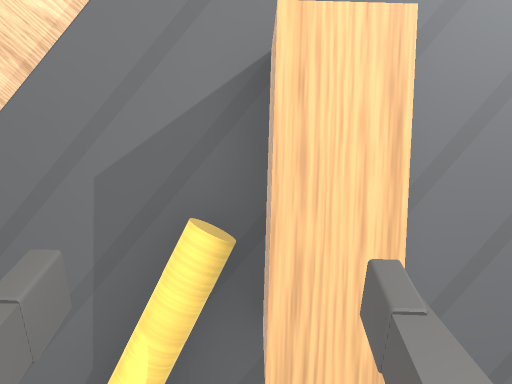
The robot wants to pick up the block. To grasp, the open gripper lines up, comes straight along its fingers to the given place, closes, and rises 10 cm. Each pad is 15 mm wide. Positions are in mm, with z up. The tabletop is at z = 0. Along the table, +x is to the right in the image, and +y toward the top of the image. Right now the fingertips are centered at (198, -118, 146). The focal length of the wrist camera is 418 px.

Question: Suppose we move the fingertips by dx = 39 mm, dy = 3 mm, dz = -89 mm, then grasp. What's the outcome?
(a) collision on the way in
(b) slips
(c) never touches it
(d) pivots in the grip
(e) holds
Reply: e

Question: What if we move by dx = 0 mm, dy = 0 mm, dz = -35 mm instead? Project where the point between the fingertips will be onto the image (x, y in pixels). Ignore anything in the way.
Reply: (225, 255)

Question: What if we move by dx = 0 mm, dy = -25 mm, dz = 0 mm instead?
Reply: (215, 378)

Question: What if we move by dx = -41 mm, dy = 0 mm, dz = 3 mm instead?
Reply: (52, 286)

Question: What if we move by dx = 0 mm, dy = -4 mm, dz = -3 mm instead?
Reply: (217, 296)
